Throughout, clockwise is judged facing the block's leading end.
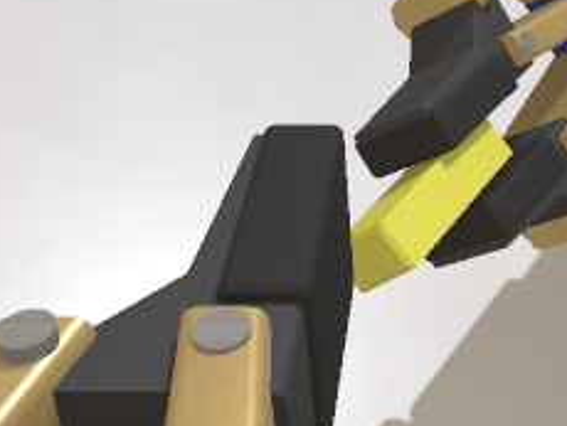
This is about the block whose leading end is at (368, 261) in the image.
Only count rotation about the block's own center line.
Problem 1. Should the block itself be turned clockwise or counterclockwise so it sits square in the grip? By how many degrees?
7° clockwise

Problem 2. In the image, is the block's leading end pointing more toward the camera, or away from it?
Toward
